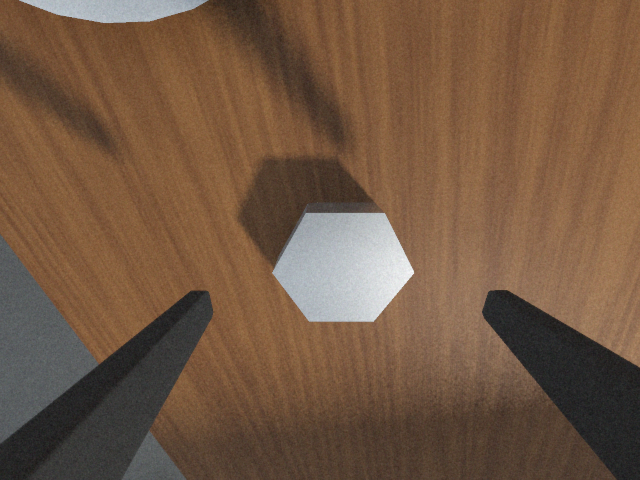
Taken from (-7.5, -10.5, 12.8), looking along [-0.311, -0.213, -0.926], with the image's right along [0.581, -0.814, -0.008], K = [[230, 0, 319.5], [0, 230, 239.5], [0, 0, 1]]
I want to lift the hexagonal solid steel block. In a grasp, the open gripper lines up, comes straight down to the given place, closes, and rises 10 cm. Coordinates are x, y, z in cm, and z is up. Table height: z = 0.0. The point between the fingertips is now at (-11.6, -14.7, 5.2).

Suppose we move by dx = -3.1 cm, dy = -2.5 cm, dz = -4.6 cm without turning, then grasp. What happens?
It slips out of the fingers as they lift.

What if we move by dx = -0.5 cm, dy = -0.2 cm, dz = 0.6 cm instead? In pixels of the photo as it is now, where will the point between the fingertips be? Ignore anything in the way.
(345, 322)

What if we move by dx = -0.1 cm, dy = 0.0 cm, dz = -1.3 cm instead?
(342, 286)
